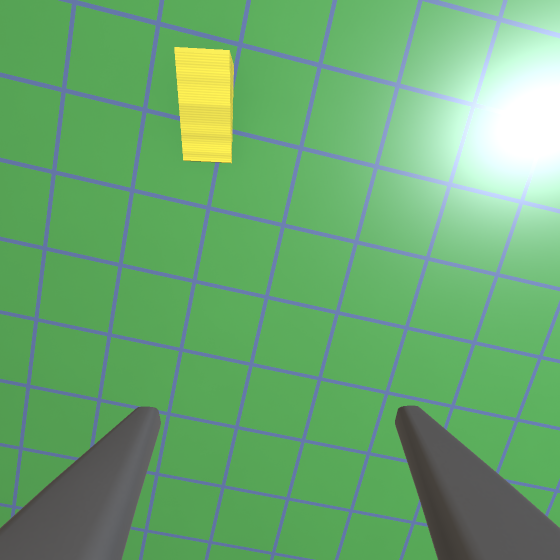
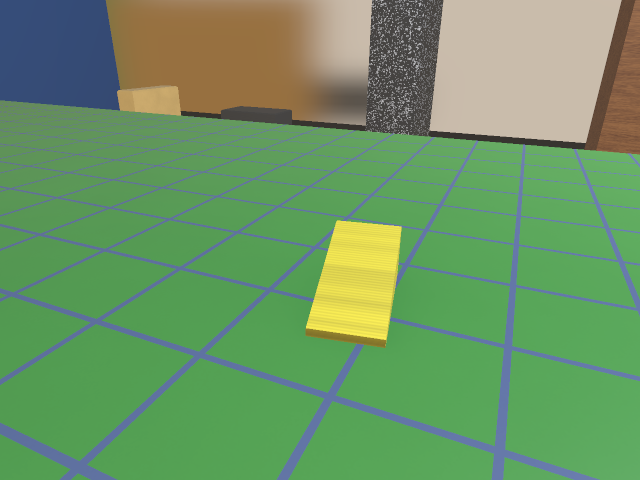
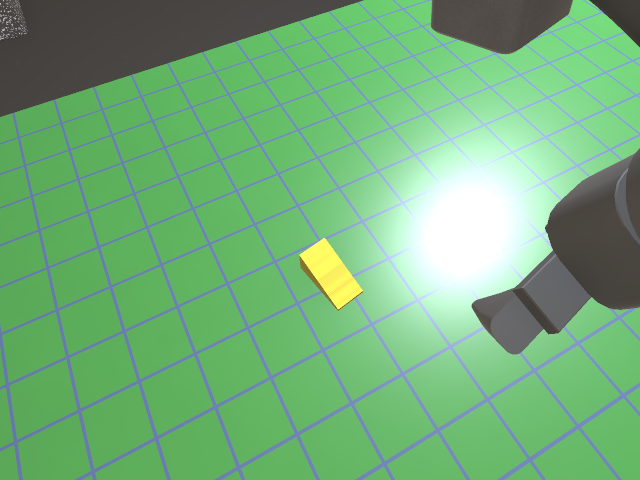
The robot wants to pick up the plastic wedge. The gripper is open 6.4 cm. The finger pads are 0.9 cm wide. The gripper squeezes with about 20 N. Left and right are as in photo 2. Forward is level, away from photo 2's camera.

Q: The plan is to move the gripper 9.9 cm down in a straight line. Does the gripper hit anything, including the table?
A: No.
